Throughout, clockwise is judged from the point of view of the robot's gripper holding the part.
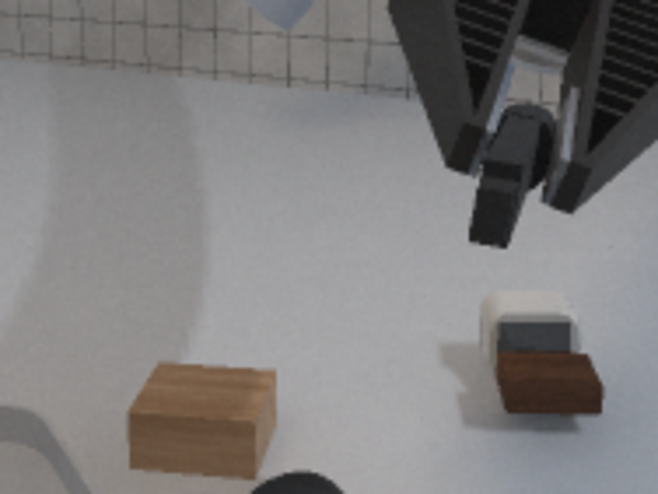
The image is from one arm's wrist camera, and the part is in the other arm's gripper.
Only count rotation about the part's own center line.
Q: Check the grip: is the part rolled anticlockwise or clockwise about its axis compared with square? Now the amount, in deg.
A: clockwise, 12°

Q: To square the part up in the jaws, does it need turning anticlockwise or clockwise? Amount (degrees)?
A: anticlockwise, 12°
